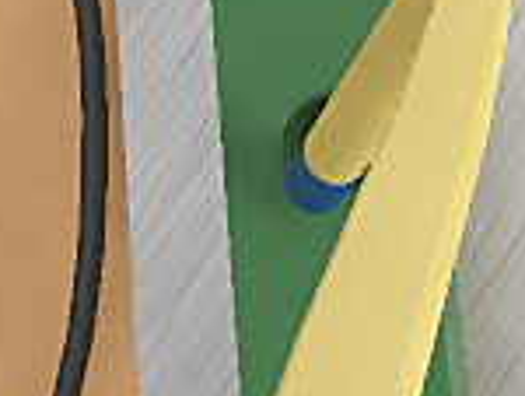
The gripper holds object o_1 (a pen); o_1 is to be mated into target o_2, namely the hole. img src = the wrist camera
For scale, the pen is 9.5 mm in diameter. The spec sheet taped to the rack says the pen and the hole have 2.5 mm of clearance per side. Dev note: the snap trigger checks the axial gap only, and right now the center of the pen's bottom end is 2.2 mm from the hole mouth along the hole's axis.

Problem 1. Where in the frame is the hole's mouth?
(327, 142)

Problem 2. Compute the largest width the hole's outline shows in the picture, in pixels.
97 px

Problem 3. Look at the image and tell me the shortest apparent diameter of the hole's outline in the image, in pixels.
92 px

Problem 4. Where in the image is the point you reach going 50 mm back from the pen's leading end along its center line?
(401, 54)

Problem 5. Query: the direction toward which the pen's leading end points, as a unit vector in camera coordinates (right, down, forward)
[-0.31, 0.51, 0.80]

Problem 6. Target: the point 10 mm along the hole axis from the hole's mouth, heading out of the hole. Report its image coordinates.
(317, 136)

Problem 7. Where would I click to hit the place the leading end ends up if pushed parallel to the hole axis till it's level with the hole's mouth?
(316, 186)

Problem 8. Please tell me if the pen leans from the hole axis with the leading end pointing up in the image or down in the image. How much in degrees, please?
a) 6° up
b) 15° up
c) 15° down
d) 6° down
c

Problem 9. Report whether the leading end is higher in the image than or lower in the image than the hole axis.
lower

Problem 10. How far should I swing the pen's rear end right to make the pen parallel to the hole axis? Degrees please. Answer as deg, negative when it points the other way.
-20

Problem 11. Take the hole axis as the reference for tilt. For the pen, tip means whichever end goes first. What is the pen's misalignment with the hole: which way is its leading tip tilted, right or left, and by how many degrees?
Left, 20 degrees
